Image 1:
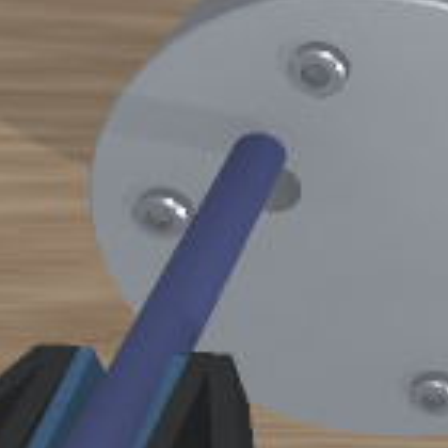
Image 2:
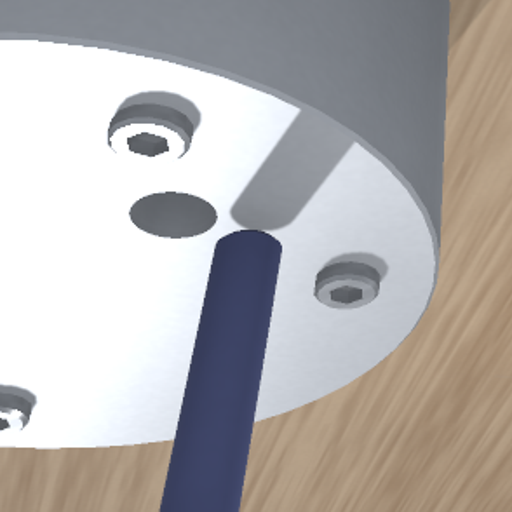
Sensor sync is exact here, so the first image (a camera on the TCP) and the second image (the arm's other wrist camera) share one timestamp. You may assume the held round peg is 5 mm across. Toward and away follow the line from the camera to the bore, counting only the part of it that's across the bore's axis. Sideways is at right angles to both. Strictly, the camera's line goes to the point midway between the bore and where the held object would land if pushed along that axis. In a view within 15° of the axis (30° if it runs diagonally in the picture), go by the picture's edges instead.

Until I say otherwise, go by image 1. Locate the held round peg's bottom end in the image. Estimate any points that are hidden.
(261, 150)
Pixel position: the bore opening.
(269, 188)
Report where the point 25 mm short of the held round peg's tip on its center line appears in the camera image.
(144, 373)
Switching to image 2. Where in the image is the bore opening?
(173, 215)
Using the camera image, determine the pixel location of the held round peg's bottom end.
(250, 242)
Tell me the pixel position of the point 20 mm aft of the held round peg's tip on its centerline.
(203, 488)
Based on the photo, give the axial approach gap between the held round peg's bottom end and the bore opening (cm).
0.15 cm
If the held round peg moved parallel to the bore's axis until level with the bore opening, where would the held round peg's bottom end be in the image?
(252, 227)
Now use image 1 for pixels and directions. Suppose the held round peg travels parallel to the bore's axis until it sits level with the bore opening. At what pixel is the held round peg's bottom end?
(267, 140)
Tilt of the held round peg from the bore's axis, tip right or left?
left
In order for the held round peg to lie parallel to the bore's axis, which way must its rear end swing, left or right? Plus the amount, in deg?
left, 2.4°
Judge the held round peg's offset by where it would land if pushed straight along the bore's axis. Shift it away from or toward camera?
Away
